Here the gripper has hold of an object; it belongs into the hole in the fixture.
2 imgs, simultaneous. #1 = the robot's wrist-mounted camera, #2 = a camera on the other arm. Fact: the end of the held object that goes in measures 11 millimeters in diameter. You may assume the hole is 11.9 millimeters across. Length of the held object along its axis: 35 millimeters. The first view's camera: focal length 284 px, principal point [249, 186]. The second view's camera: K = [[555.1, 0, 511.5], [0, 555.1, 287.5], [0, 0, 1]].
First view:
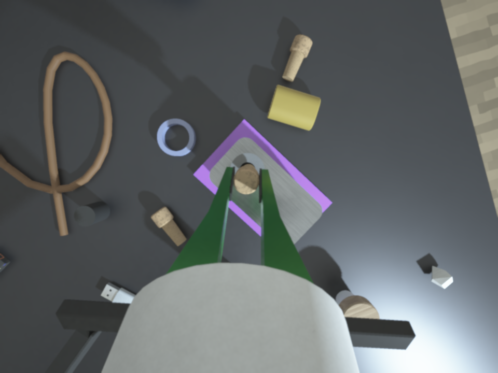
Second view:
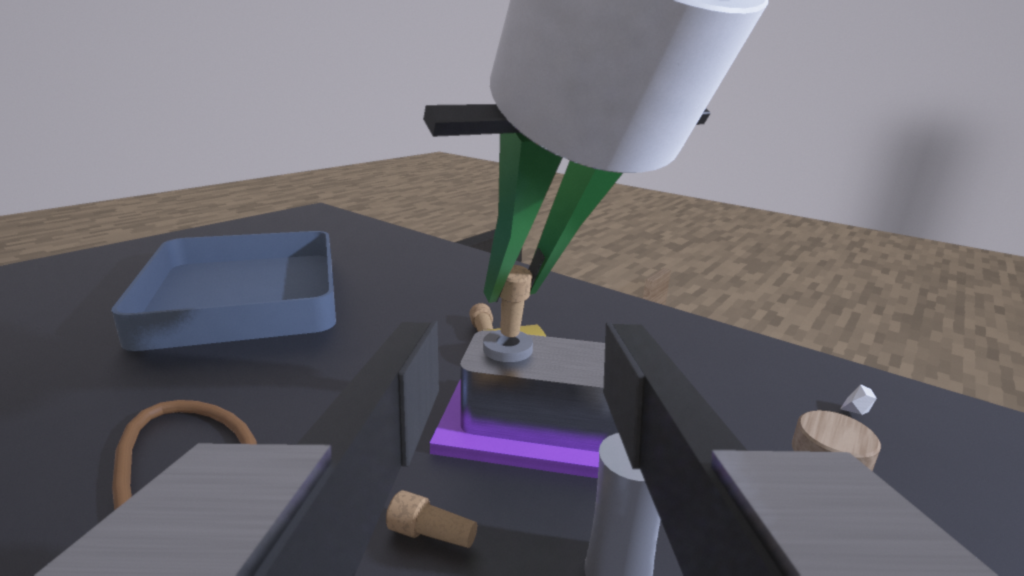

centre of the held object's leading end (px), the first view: [248, 170]
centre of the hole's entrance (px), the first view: [247, 170]
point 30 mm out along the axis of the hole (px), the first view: [247, 172]
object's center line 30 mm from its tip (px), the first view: [246, 180]
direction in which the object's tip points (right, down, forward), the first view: [0.05, -0.24, 0.97]
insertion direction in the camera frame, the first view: [-0.01, -0.09, 1.00]
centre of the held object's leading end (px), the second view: [509, 331]
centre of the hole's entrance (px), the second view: [508, 340]
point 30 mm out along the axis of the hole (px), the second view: [510, 286]
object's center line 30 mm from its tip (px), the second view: [514, 280]
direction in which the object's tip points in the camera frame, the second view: [-0.08, 0.84, 0.53]
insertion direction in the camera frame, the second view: [-0.04, 0.92, 0.39]
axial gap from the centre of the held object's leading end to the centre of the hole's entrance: 5.2 mm
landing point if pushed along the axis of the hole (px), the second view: [509, 340]
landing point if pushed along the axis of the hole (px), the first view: [248, 170]

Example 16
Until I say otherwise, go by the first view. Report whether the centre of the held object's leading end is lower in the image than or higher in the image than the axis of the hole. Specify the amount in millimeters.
lower, 0.1 mm

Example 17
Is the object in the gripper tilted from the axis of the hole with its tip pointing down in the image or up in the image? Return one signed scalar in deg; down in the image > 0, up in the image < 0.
-9

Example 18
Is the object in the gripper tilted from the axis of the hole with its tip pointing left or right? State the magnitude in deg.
right, 3°

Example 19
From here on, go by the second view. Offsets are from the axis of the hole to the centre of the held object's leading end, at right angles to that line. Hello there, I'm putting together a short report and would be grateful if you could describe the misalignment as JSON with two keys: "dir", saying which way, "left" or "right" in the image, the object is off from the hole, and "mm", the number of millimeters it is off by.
{"dir": "right", "mm": 0.8}
